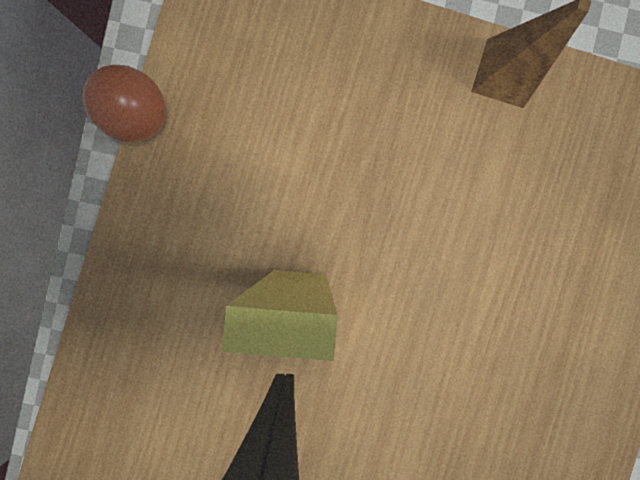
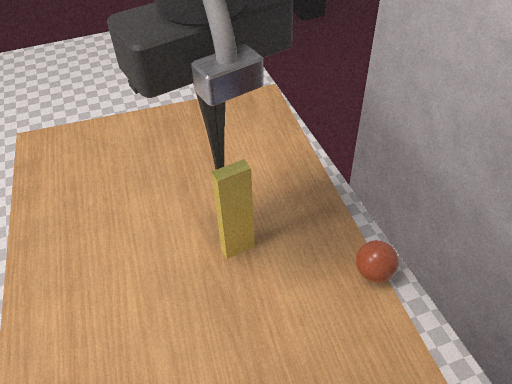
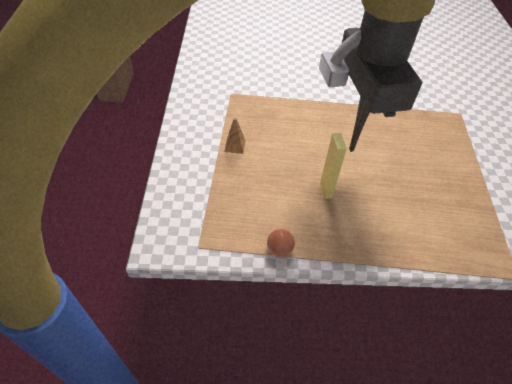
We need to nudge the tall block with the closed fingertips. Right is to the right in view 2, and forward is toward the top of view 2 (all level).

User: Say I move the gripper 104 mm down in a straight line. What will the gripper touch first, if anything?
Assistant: The table
